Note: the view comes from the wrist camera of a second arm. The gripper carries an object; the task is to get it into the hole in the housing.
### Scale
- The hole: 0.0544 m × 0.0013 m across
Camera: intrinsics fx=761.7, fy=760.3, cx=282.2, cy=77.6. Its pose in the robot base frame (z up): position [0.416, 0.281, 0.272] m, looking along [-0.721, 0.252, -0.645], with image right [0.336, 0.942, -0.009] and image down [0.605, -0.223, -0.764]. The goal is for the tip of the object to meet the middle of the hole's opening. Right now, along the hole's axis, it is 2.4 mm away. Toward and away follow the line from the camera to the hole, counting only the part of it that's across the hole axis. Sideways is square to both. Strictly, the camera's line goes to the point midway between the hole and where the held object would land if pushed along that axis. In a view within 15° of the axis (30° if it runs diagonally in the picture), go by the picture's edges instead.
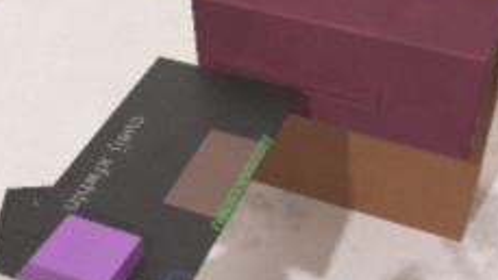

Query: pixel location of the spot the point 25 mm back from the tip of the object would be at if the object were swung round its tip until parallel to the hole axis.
x=195, y=119

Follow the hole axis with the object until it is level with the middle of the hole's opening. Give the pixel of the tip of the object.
x=231, y=68

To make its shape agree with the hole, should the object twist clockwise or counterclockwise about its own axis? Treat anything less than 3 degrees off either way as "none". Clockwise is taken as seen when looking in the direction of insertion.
none

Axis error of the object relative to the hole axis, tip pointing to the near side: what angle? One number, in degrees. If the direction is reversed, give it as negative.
0.8

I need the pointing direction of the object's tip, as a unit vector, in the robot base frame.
[-0.75, 0.66, 0.02]

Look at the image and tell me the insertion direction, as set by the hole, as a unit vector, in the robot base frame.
[-0.75, 0.66, 0.00]

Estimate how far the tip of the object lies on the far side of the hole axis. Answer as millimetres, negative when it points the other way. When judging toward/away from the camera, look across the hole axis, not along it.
9.8

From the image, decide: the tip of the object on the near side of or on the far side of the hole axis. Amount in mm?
9.8 mm to the far side

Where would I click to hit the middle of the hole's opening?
x=292, y=84

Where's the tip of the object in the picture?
x=228, y=72

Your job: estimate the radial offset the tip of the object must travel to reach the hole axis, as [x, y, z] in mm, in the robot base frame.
[15.1, 17.1, -0.2]
